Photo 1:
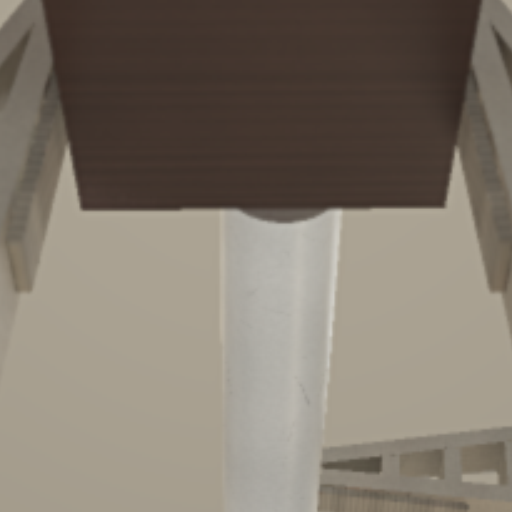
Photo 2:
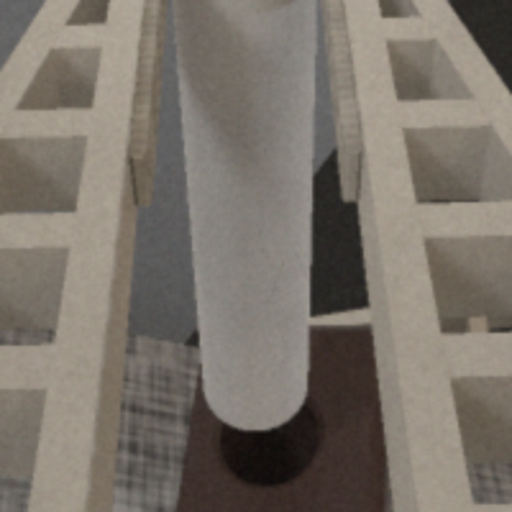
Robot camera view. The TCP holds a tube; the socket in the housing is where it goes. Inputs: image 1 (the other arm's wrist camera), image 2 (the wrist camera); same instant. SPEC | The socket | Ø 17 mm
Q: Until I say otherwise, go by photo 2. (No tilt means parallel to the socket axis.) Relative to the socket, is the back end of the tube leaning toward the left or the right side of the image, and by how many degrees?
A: Toward the right side, 7 degrees

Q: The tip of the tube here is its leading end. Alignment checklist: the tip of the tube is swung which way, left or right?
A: left

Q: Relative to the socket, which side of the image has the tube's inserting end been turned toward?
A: Left
